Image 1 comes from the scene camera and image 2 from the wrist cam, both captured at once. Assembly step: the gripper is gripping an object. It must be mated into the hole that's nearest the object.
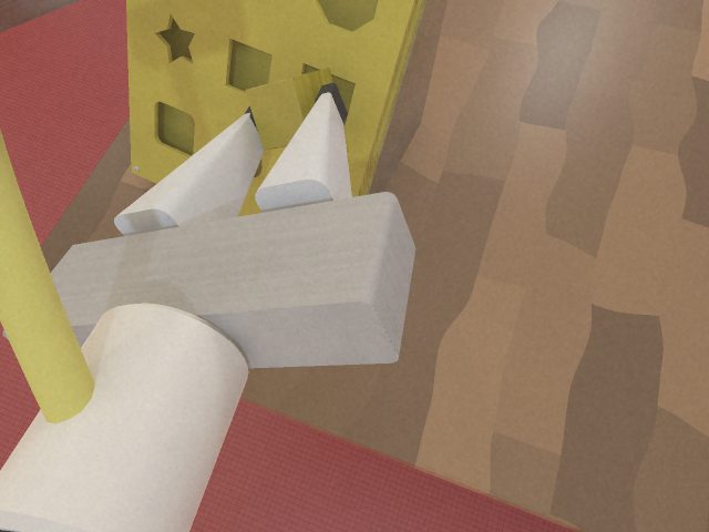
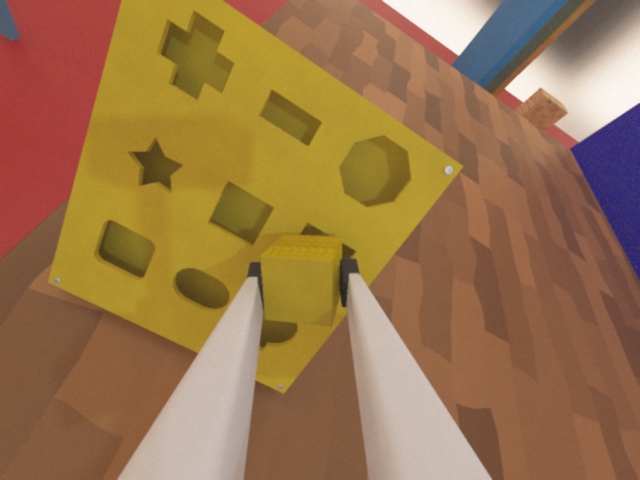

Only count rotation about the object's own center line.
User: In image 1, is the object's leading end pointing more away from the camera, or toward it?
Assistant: Away
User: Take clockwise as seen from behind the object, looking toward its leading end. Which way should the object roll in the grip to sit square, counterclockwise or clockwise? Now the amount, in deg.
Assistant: Counterclockwise, 1 deg
